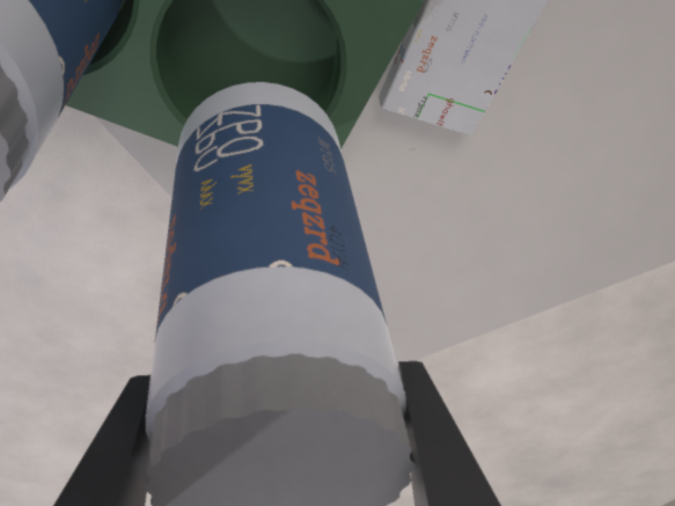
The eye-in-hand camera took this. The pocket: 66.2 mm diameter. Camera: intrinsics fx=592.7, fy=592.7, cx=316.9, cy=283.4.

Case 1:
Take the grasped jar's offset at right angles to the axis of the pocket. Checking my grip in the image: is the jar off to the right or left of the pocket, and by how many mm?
Right, 6.3 mm
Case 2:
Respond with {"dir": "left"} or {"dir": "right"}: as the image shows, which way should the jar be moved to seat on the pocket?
{"dir": "left"}
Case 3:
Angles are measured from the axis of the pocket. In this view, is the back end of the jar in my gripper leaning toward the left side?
No
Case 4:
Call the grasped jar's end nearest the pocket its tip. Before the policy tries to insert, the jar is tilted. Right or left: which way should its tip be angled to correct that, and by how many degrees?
Right, 4 degrees
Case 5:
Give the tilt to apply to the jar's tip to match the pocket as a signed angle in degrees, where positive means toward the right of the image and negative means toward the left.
+4°
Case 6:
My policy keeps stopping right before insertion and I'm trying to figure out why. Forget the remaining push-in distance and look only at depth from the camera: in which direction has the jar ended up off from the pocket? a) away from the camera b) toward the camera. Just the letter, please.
a
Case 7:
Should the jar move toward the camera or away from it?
toward
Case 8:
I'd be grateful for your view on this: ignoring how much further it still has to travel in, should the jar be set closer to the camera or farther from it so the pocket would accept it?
closer
